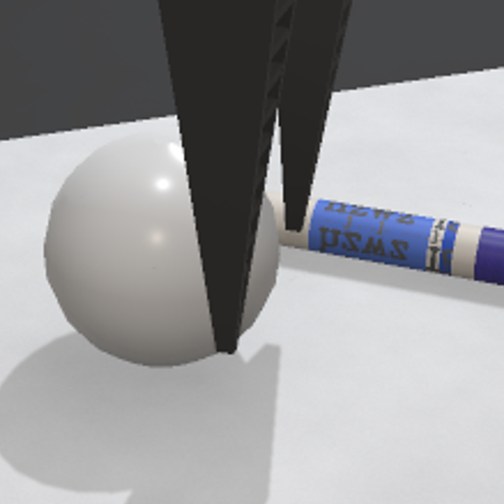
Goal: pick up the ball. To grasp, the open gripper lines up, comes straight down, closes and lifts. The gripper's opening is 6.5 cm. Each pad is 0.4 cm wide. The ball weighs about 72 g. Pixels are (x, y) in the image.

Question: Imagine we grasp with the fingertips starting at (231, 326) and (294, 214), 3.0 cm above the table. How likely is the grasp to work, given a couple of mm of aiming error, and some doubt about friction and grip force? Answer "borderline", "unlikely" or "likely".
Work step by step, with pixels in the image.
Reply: Way in: clear.
The fingers overlap it by 1.7 cm from their tips.
They meet a corner or a slope.
That's too steep for friction to hold.
Answer: unlikely
